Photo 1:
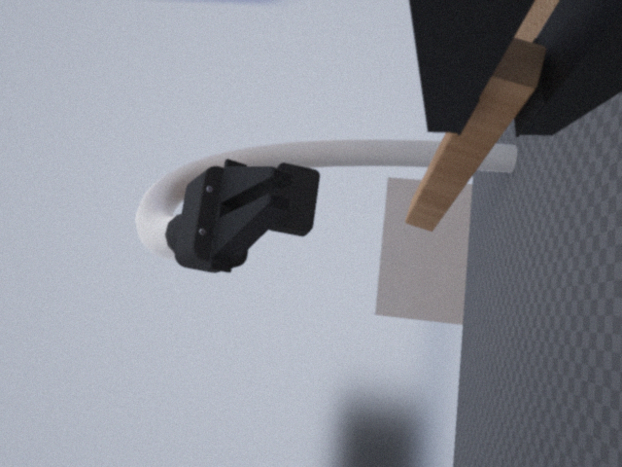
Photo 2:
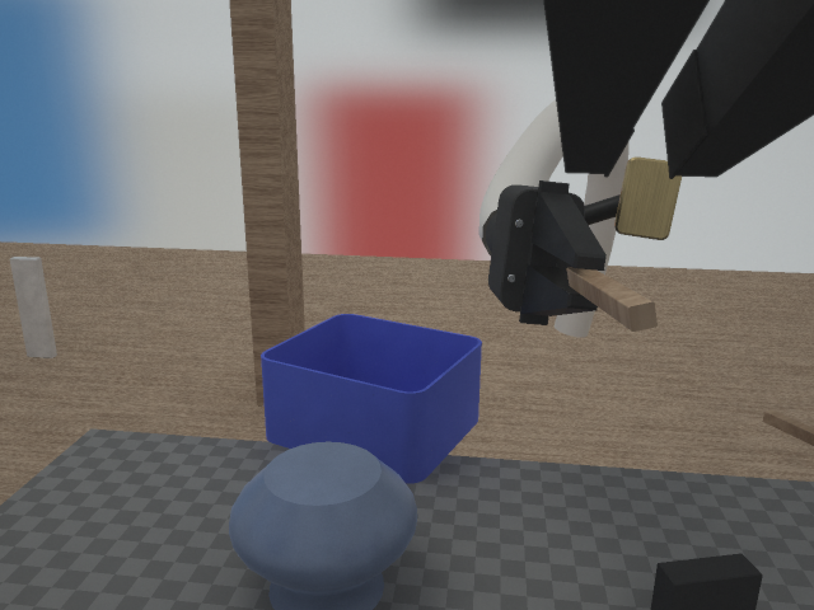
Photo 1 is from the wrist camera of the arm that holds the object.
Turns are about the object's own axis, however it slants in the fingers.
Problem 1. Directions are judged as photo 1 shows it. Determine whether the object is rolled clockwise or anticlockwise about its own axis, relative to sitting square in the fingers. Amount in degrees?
Clockwise, 18°
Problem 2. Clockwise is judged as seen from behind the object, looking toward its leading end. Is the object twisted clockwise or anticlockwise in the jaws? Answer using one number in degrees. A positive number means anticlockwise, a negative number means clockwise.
-18
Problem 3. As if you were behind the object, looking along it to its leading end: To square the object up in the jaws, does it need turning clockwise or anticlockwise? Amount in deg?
Anticlockwise, 18°
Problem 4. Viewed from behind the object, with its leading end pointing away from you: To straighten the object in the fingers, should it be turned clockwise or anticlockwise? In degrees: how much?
Anticlockwise, 18°
